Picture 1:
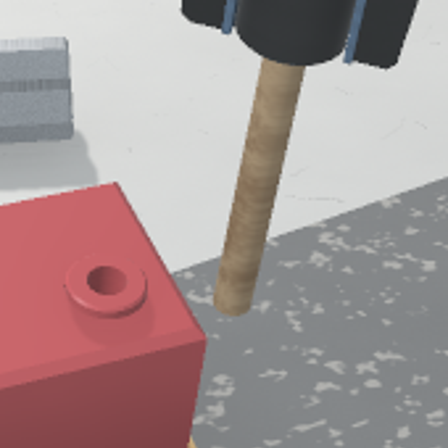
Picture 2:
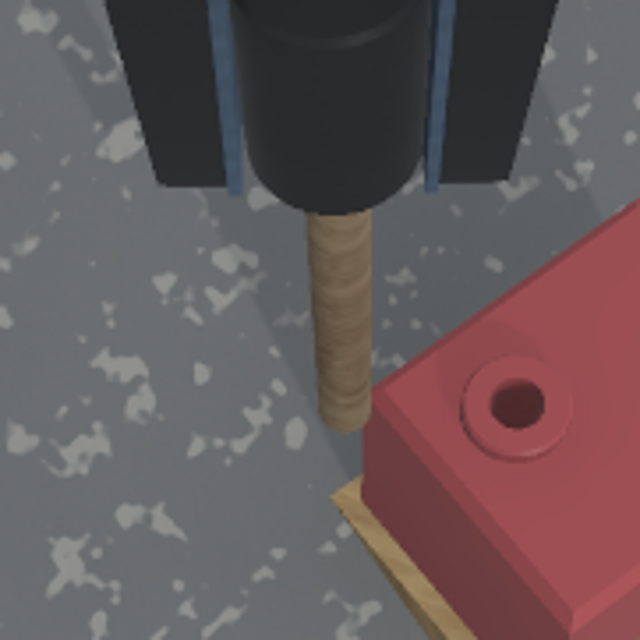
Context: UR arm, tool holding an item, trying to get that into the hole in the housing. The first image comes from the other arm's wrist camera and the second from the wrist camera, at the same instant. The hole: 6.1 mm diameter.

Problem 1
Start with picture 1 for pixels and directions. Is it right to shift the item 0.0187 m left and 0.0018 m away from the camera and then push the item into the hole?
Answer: Yes. It's already straight, so go ahead.
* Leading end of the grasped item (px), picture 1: (231, 302)
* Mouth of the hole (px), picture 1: (107, 280)
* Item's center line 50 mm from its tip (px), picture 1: (292, 25)
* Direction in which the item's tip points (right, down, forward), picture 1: [-0.14, 0.70, 0.70]
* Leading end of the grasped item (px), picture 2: (344, 408)
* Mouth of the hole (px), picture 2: (517, 403)
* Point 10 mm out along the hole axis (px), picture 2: (526, 358)
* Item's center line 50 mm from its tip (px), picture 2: (334, 129)
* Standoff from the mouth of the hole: 0.0012 m
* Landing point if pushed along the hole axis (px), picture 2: (344, 413)
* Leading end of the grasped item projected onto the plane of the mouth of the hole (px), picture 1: (230, 307)

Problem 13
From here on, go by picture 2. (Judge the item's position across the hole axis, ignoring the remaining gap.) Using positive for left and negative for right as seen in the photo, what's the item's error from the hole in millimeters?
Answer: +18.6 mm

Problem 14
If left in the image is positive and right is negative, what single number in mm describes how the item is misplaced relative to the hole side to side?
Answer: +18.6 mm

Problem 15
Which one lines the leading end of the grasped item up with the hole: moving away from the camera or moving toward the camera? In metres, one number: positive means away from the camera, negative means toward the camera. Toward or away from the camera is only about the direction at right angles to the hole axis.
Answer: 0.0032
